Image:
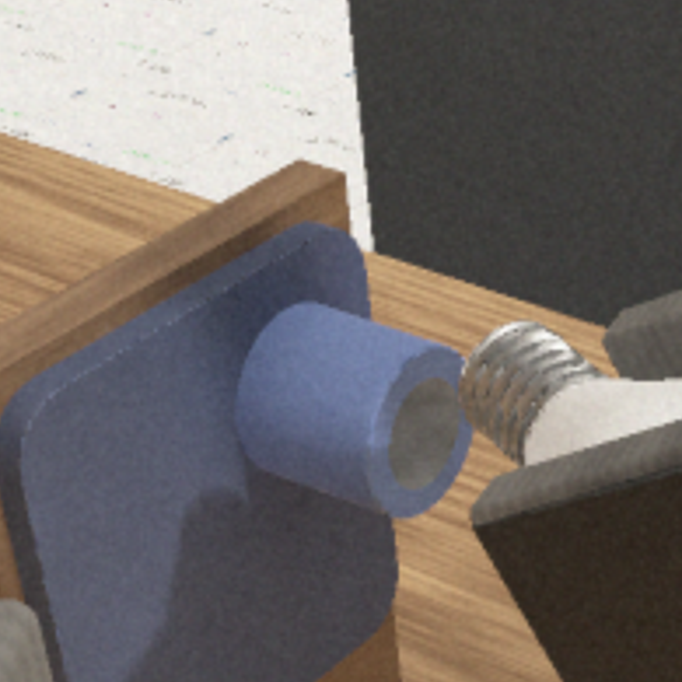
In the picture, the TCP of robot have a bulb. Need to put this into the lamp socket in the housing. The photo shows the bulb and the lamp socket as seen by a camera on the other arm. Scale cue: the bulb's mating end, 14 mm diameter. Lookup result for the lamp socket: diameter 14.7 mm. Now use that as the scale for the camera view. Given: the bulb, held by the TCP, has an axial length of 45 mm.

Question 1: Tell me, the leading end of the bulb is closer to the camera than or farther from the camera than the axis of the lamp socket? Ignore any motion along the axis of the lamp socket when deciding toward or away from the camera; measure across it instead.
closer

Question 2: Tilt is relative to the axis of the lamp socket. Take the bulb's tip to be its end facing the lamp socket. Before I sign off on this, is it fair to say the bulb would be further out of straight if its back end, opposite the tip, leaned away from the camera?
No

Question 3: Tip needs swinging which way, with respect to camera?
Toward the camera.

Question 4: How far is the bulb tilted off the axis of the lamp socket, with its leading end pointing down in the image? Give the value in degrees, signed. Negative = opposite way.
-17
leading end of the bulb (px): [507, 373]
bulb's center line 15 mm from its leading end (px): [585, 442]
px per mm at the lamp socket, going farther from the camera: 4.4
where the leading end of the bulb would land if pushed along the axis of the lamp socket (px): [322, 312]
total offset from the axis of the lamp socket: 29.1 mm
